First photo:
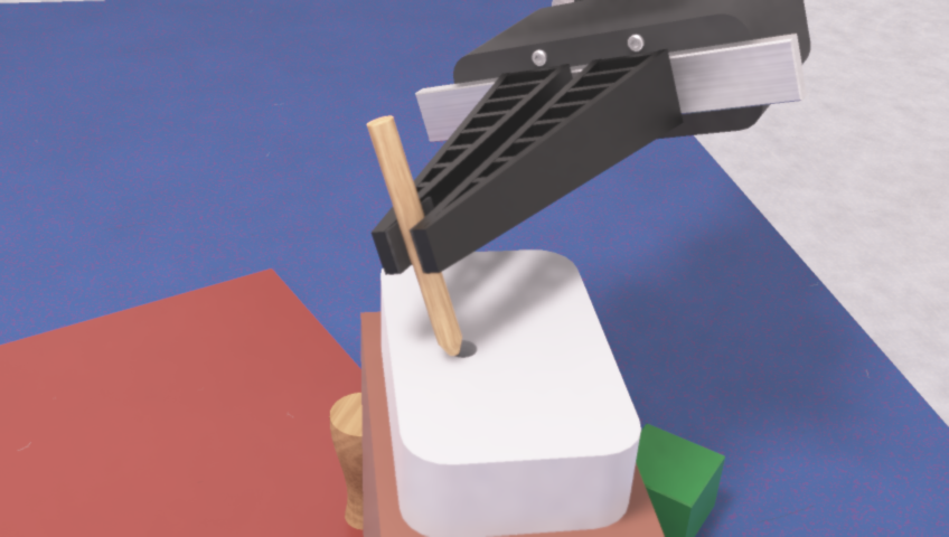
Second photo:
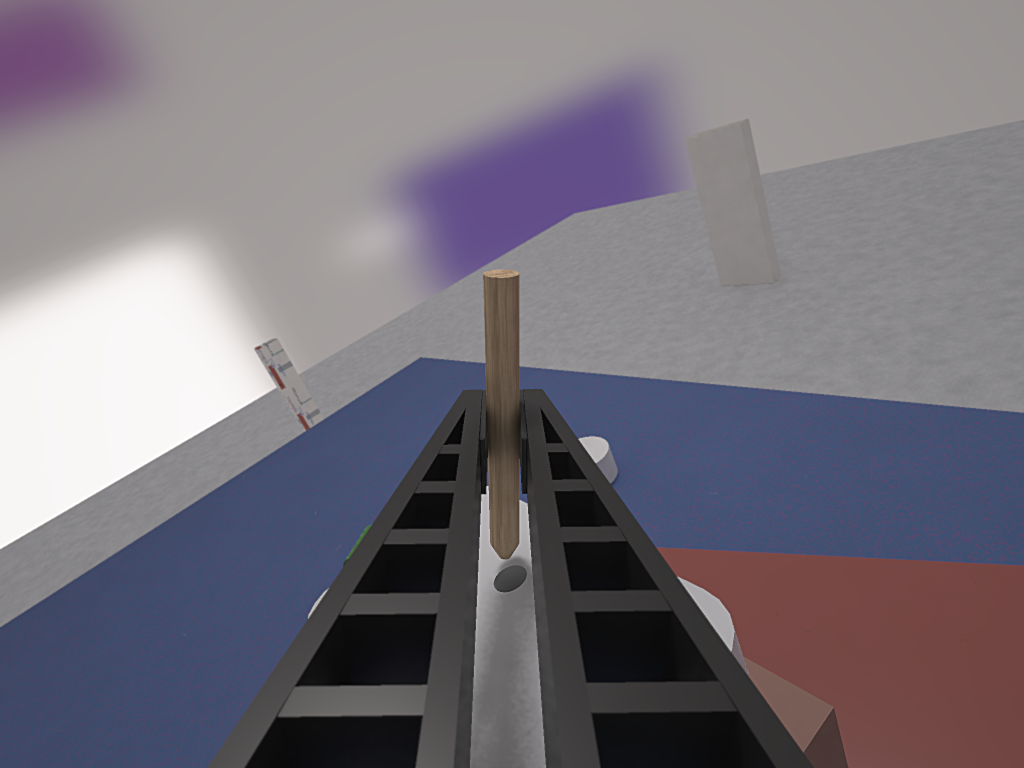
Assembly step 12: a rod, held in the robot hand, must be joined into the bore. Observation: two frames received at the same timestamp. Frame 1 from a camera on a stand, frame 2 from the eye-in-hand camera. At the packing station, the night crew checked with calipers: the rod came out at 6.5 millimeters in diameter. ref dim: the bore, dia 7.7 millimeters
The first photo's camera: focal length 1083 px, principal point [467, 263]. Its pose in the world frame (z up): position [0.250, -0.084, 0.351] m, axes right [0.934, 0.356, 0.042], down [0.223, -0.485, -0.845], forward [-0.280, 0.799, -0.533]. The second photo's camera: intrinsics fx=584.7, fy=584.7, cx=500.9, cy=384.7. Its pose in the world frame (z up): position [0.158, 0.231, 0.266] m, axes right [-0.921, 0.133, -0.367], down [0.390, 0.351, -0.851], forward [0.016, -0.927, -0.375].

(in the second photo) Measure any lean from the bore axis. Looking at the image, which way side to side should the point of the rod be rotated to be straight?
Right
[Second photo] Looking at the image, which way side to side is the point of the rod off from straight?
Left
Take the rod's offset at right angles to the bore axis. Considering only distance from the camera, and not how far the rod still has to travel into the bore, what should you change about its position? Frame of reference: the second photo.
Move it closer to the camera
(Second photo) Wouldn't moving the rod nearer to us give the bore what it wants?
Yes
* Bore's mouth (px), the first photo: [462, 348]
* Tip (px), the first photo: [454, 353]
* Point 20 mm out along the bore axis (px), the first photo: [465, 284]
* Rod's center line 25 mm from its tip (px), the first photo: [426, 265]
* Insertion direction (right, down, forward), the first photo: [-0.04, 0.85, 0.53]
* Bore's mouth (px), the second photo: [510, 578]
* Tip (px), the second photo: [505, 555]
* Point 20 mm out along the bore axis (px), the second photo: [474, 506]
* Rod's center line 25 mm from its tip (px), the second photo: [503, 457]
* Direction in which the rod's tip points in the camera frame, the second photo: [0.01, 0.92, 0.40]
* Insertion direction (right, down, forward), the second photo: [0.37, 0.85, 0.37]
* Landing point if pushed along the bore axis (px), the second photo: [508, 562]
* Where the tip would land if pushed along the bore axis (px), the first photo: [453, 359]
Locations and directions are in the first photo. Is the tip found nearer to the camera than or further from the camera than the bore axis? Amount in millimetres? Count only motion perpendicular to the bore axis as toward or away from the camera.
Nearer, 4.8 mm
